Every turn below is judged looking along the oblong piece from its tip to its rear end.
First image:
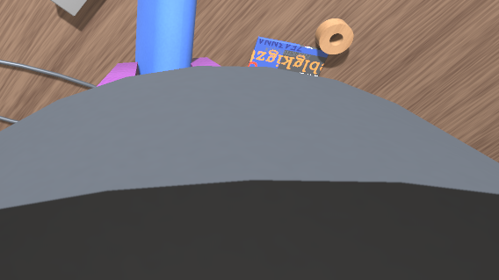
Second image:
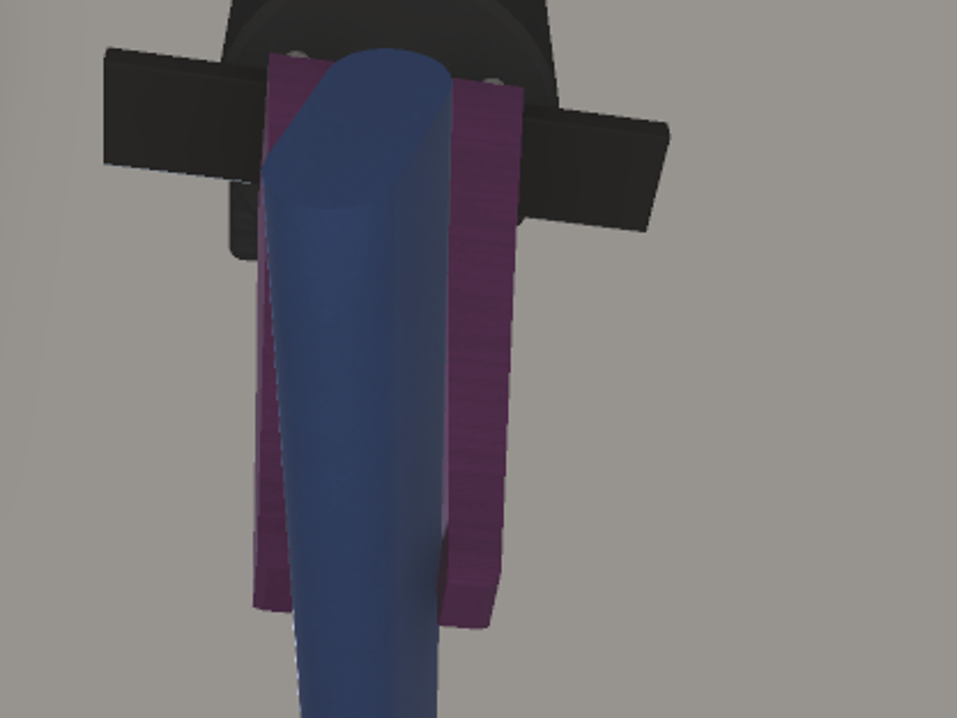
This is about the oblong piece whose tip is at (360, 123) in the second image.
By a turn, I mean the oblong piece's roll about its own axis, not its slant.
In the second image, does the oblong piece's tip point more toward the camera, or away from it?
Toward
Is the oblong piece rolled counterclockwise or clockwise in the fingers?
Clockwise
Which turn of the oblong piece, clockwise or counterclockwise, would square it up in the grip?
Counterclockwise
